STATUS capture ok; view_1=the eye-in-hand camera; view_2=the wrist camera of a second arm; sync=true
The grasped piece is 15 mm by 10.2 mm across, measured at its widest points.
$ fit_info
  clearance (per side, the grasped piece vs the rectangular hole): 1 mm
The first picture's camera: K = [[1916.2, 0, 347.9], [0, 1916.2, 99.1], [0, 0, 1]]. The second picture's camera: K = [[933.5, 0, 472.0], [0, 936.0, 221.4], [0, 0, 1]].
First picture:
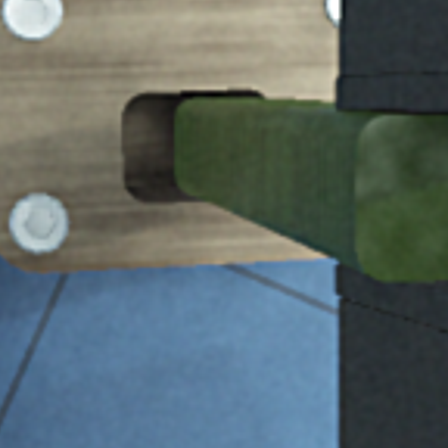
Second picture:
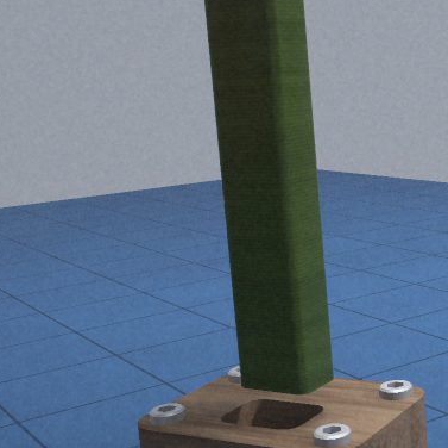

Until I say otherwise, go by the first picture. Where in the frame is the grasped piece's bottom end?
[244, 146]

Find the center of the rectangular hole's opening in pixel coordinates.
[199, 146]

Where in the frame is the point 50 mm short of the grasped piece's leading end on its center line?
[341, 167]

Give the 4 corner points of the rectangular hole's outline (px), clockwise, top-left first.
[120, 92], [273, 87], [277, 198], [123, 205]

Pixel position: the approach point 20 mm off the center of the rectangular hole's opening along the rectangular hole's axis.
[226, 153]

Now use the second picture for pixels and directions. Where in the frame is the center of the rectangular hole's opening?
[272, 413]

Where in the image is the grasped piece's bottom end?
[287, 382]

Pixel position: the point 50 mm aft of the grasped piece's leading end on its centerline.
[263, 104]

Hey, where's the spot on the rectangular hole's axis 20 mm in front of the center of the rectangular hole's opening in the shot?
[262, 308]

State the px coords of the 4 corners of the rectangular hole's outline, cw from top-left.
[213, 421], [254, 397], [329, 406], [292, 431]

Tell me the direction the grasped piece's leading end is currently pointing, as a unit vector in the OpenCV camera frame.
[0.05, 0.98, 0.17]

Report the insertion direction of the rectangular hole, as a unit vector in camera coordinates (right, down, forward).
[0.05, 0.98, 0.17]

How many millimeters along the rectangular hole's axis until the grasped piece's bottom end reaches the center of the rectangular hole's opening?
6.4 mm

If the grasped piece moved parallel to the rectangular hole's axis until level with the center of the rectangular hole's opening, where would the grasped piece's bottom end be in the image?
[290, 415]

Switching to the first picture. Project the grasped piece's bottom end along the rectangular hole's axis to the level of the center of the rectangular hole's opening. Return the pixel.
[235, 144]

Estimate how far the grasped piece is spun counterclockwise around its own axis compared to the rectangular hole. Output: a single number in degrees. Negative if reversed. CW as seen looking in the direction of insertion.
-2

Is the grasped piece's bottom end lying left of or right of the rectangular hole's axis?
right

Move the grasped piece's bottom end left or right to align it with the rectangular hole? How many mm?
left, 4.0 mm
